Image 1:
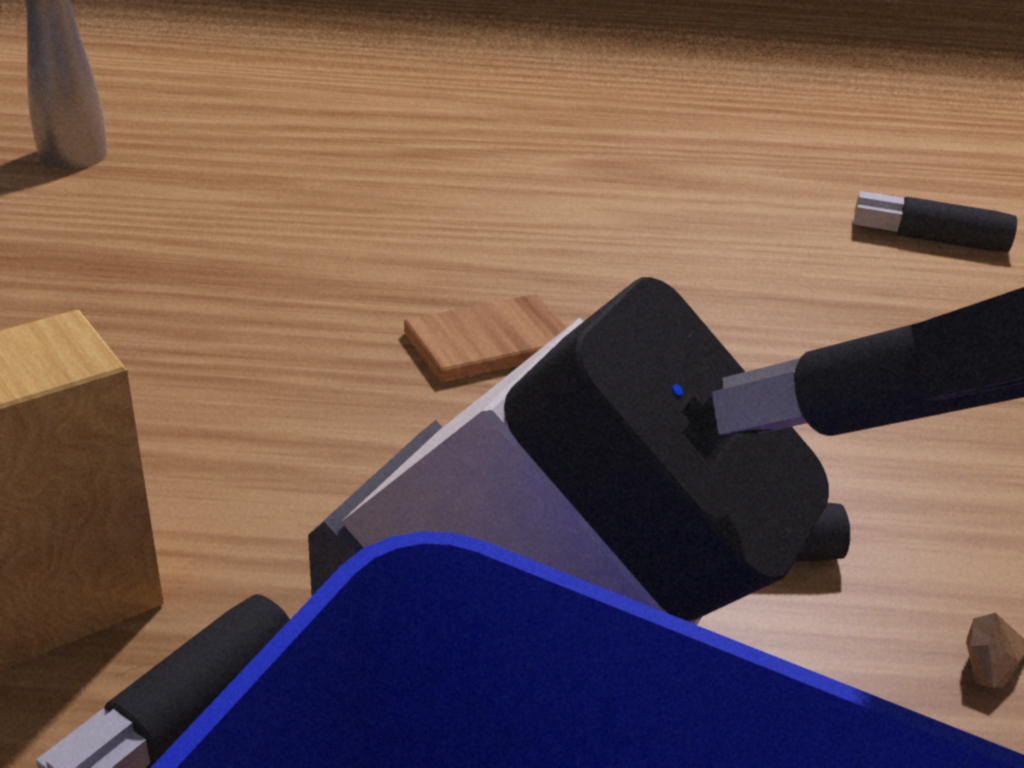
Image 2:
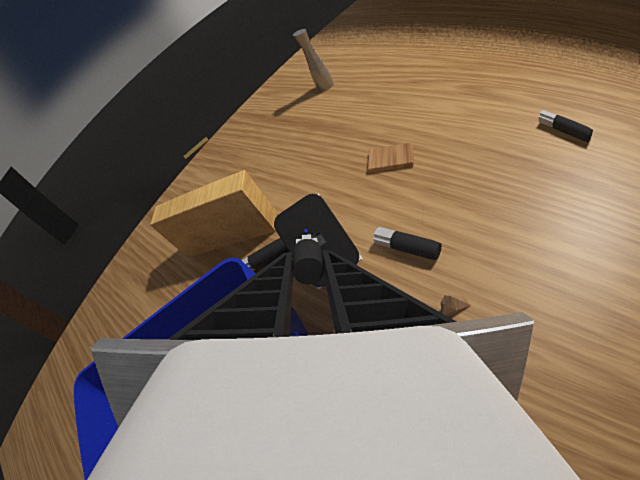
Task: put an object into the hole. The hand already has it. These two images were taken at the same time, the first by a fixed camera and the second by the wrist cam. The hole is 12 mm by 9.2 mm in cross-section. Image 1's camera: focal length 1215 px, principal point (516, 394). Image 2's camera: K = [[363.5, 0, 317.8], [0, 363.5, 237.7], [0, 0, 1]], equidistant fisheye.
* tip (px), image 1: (736, 413)
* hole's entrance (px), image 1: (710, 430)
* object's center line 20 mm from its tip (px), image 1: (849, 386)
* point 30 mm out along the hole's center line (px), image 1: (850, 342)
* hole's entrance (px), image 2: (314, 242)
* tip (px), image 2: (306, 244)
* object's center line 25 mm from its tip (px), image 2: (307, 255)
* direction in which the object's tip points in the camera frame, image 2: [-0.04, -0.20, 0.98]
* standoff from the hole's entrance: 8.8 mm
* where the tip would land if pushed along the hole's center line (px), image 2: (308, 244)
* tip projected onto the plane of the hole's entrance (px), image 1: (697, 436)
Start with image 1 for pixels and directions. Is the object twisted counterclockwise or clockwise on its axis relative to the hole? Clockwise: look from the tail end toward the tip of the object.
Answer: clockwise
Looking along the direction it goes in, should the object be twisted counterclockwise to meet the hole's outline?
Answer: Yes.
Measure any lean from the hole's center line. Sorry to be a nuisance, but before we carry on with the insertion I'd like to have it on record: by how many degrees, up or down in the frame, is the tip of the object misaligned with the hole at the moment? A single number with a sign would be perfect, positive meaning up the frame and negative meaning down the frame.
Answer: +15.7°
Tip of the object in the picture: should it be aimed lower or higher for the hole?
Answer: lower
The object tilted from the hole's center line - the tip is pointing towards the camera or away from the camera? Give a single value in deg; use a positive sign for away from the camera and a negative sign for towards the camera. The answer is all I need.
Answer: 0.0
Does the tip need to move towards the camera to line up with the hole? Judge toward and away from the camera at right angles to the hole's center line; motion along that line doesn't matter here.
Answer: no
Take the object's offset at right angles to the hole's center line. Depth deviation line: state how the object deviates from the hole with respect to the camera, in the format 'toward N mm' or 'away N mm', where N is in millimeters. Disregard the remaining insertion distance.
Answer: toward 3.7 mm
